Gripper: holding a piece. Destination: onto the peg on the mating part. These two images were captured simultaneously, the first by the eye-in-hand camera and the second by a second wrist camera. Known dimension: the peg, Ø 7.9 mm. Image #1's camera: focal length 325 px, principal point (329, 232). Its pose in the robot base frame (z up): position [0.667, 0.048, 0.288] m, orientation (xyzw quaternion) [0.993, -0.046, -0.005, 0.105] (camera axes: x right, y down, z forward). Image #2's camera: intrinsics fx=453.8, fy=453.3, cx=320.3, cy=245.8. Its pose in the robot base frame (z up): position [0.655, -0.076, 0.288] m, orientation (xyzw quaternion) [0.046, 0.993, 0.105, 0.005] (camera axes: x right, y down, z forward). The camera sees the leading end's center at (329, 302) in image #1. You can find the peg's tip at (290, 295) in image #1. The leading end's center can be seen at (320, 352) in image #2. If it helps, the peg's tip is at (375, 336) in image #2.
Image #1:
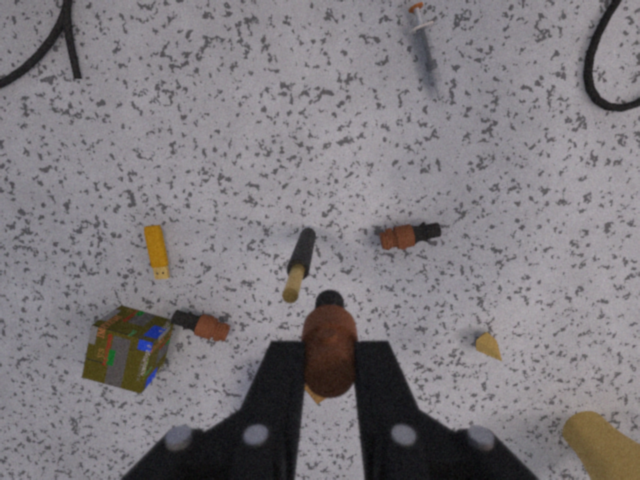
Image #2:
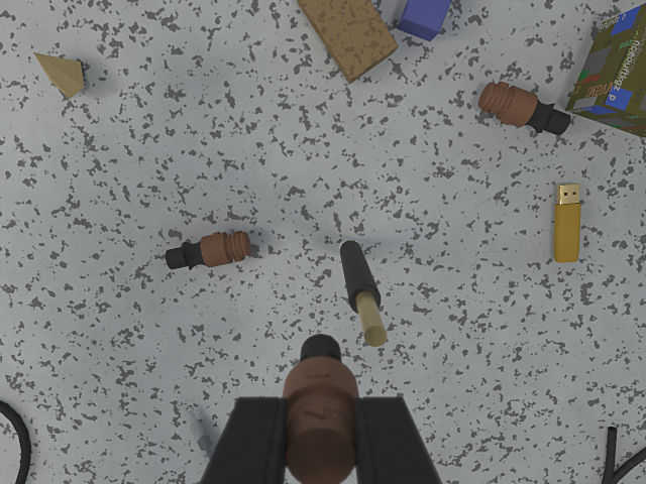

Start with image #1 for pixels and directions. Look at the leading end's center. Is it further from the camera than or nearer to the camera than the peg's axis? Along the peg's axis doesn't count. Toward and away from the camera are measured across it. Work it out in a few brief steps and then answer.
Image #1: leading end at (329, 302), peg at (290, 295)
Image #2: leading end at (320, 352), peg at (375, 336)
Let g be the gap along the axis, d the offset away from image #1's camera, and s the offset to the right in image #1
s ≈ 18.4 mm
In image #1 it looks -1.7 mm out along the axis: 0.41 g + 0.9 d - 0.13 s = -1.7
In image #2 it looks 0.1 mm out along the axis: 0.41 g - 0.82 d - 0.39 s = 0.1
Solving: g = 10.1 mm, d = -3.8 mm
So: nearer

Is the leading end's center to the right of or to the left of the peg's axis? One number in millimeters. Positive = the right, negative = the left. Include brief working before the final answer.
Leading end at (329, 302), peg at (290, 295)
Gap along the axis ≈ 10.2 mm
Pushed straight on, it lands at (329, 293)
Its miss has a component of 38.7 px to the right
Scale that way ≈ 2.1 px/mm
Offset = 38.7 / 2.1 = 18.4 mm
So: 18.4

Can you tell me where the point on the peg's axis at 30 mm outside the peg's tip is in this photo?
(281, 326)

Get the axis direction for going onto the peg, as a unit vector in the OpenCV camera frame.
[0.00, -0.21, 0.98]

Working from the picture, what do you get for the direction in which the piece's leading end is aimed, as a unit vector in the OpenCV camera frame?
[0.00, -0.21, 0.98]

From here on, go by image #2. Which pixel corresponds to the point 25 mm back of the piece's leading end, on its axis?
(320, 393)

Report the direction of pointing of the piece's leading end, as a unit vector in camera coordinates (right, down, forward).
[0.00, -0.21, 0.98]

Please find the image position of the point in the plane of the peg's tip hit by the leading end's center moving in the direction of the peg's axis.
(320, 339)

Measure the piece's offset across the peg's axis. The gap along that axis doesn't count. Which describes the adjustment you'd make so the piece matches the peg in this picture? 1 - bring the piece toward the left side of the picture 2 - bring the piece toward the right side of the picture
2
